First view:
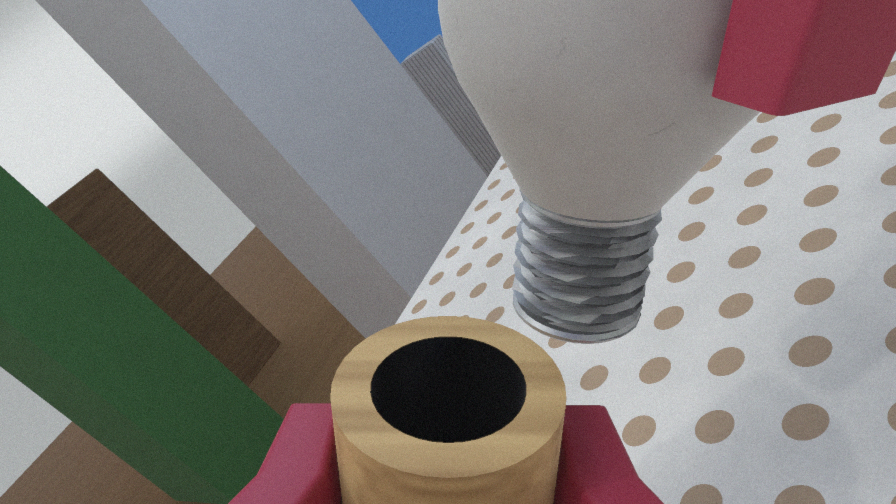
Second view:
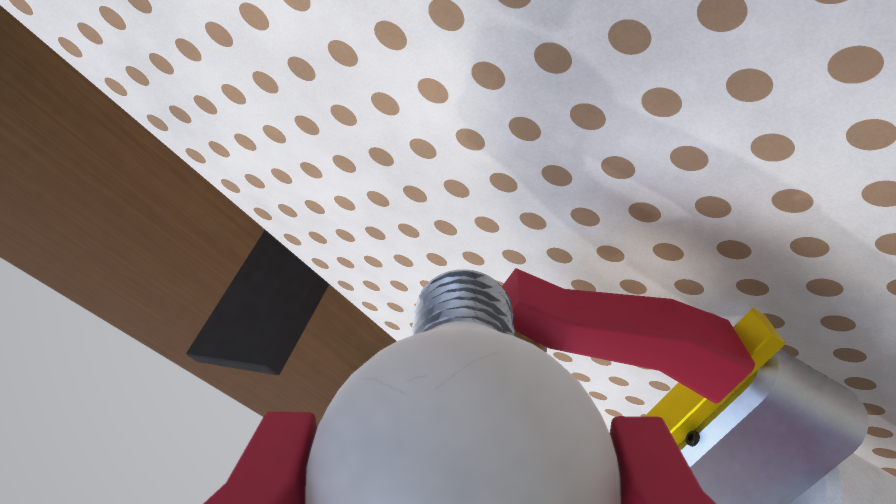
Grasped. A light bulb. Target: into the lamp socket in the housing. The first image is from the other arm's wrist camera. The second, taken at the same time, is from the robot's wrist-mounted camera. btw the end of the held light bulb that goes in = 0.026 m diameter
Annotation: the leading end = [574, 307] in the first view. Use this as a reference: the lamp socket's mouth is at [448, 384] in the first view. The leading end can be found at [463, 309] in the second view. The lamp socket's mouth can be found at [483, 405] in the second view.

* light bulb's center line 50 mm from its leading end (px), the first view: [610, 52]
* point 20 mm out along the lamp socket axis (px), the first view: [449, 285]
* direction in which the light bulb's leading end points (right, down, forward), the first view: [-0.02, 0.87, 0.49]
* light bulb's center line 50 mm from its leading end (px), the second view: [462, 445]
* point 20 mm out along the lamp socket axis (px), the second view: [485, 457]
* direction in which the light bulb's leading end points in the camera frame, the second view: [0.03, -0.45, 0.89]
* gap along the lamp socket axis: 0.3 mm
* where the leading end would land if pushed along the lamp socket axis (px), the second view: [463, 308]
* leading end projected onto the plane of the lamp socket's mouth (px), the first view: [574, 309]
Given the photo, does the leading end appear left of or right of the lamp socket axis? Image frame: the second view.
left
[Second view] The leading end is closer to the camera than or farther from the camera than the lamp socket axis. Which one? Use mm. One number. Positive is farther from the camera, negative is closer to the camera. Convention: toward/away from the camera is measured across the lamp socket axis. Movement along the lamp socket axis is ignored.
-33.3
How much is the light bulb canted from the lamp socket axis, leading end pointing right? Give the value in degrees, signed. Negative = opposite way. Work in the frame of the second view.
0
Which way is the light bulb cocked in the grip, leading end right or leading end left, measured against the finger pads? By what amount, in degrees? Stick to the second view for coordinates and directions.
0°
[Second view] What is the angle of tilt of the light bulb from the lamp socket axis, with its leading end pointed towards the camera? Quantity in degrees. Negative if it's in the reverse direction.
-1
